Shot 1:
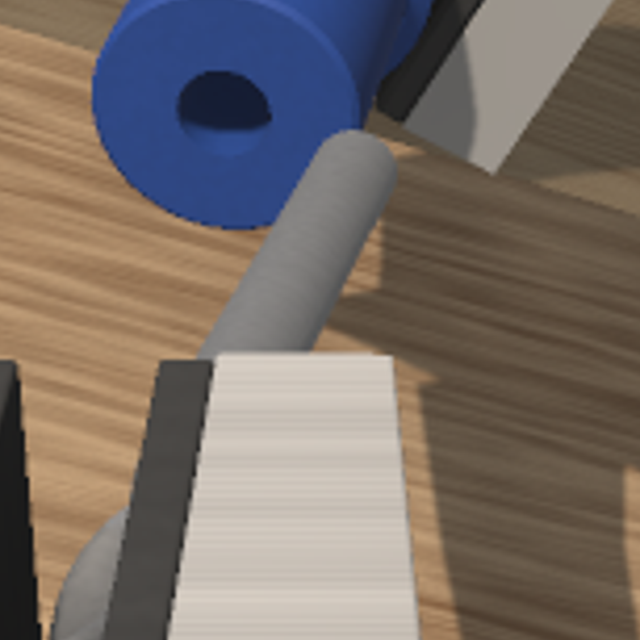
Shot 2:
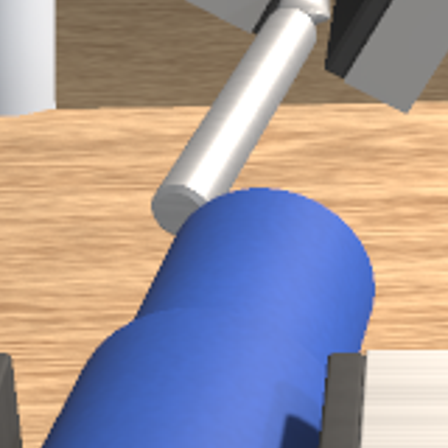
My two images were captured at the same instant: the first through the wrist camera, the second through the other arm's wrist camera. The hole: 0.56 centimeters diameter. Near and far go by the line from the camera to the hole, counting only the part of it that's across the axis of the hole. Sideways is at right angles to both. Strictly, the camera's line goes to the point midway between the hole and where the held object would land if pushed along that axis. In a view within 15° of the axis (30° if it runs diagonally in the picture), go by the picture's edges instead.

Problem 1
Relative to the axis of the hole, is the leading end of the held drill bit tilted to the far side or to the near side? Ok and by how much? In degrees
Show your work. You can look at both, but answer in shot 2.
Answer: Leading end at (179, 214)
30 mm back along its center line: (283, 44)
If it were straight, that would be at (256, 63)
The difference has a component of 29.0 px to the near side
At about 9.95 px/mm, that's 29.0 / 9.95 = 2.9 mm
Its rear end leans asin(2.9 / 30) = 6° that way, so its leading end points to the far side
=> far side, 6 deg
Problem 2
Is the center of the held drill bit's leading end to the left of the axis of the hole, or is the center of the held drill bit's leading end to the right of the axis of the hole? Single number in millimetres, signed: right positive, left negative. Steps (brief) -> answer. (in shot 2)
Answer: Leading end at (179, 214), hole at (272, 279)
Gap along the axis ≈ 3.6 mm
Pushed straight in, it lands at (168, 236)
Its miss has a component of 112.6 px left
Scale that way ≈ 13.2 px/mm
Offset = 112.6 / 13.2 = 8.5 mm
=> -8.5
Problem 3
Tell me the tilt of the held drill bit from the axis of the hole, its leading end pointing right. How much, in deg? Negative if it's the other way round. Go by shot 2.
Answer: -3
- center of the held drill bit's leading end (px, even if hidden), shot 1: (357, 167)
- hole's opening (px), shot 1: (223, 113)
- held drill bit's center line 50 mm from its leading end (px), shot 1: (115, 606)
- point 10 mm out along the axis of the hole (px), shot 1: (187, 193)
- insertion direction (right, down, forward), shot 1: [0.10, -0.45, 0.89]
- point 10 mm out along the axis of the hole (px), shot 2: (295, 219)
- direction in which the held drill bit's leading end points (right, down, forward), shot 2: [-0.20, 0.52, -0.83]
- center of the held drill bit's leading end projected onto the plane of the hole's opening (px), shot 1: (367, 138)
